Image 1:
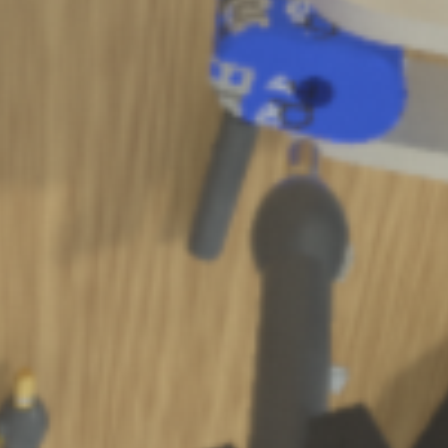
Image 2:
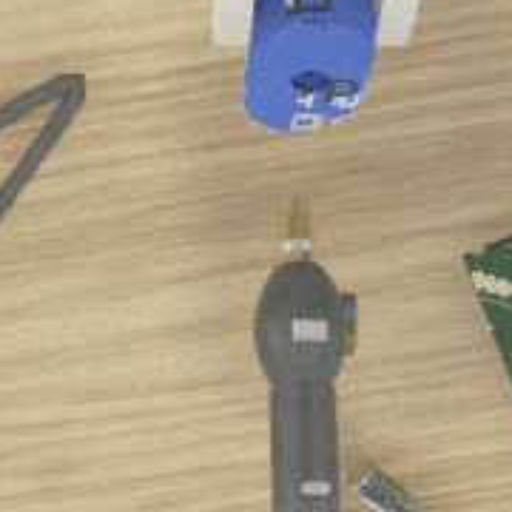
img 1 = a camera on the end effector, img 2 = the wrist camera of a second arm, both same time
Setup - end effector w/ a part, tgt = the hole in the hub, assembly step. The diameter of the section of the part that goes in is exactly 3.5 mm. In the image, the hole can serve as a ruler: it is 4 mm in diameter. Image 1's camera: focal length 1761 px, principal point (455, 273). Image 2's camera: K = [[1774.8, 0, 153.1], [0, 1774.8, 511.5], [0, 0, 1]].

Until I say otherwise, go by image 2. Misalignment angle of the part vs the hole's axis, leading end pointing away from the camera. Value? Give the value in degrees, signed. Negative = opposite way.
-1
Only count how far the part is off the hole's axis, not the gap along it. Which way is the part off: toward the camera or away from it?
Away from the camera, 1.1 mm.
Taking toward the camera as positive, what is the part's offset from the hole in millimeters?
-1.1 mm
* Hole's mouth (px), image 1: (314, 92)
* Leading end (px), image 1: (304, 149)
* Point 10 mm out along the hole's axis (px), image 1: (313, 148)
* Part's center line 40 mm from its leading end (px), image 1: (288, 439)
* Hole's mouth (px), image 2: (310, 81)
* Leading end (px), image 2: (296, 201)
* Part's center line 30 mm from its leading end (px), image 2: (305, 487)
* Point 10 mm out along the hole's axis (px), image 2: (312, 170)
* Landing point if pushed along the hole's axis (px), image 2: (293, 88)
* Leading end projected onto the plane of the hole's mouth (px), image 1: (306, 77)
